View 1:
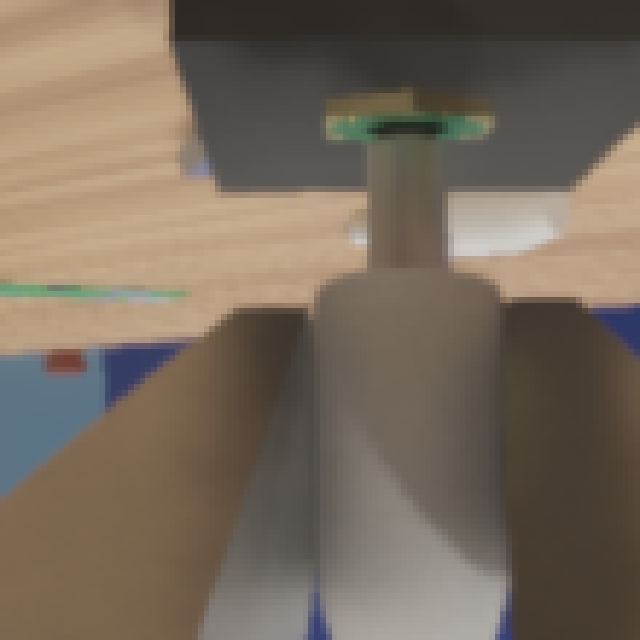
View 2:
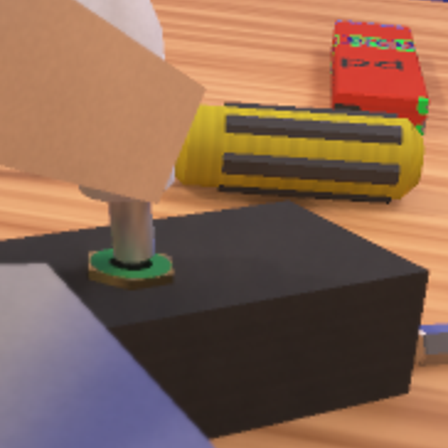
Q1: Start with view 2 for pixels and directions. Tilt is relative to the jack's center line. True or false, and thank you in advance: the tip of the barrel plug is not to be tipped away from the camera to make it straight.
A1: True

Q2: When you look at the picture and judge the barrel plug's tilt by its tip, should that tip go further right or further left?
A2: The tip should go further left.

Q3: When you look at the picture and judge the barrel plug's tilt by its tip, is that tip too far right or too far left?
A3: The tip is too far right.
